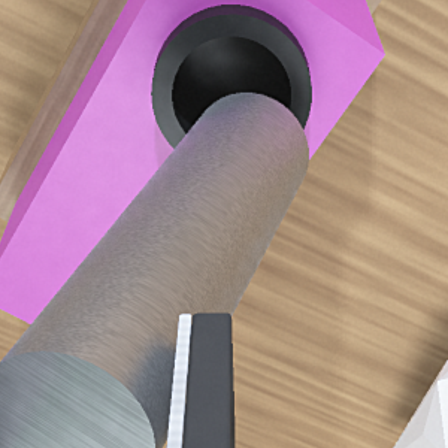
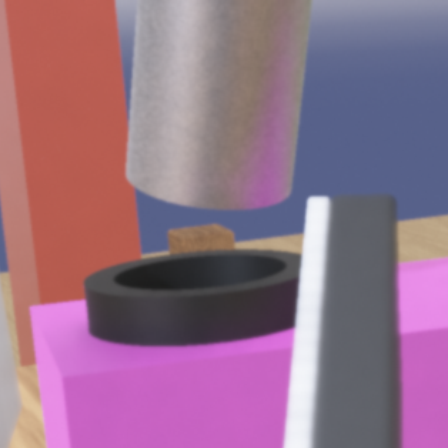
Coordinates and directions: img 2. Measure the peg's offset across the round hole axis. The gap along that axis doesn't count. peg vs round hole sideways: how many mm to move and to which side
2 mm, left

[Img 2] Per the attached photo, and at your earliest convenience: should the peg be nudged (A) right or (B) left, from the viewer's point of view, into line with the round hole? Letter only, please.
B

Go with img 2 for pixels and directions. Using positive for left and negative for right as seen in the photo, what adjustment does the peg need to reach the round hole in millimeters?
+2 mm

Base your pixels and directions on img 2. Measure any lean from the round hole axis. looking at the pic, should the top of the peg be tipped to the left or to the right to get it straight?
left

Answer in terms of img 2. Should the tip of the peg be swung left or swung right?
It should be swung right.

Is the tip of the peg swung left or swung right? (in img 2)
It's swung left.

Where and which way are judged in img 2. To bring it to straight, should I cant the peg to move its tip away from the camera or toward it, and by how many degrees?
Tip toward the camera, 11°

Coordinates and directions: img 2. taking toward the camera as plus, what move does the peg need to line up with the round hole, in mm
+6 mm

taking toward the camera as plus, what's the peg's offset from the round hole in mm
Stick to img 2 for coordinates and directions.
-6 mm
